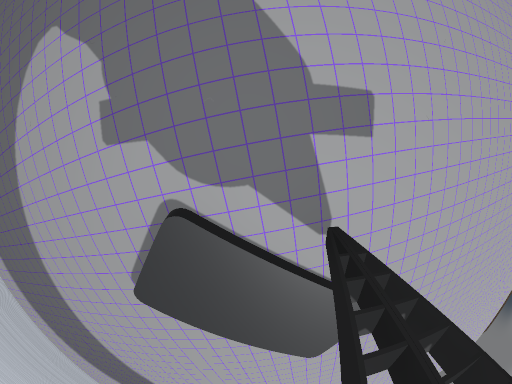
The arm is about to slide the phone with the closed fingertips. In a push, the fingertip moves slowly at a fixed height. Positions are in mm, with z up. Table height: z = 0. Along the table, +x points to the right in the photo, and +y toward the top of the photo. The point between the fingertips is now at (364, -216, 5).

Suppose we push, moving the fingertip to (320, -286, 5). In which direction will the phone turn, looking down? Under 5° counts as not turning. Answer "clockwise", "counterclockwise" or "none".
none

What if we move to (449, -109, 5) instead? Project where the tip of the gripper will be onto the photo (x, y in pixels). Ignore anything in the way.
(459, 65)
